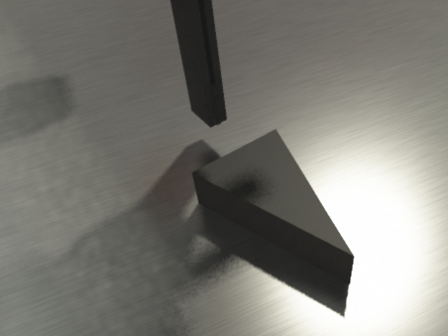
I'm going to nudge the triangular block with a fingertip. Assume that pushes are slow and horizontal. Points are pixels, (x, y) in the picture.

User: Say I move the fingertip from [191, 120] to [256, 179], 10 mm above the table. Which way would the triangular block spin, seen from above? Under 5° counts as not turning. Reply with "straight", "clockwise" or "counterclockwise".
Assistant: straight
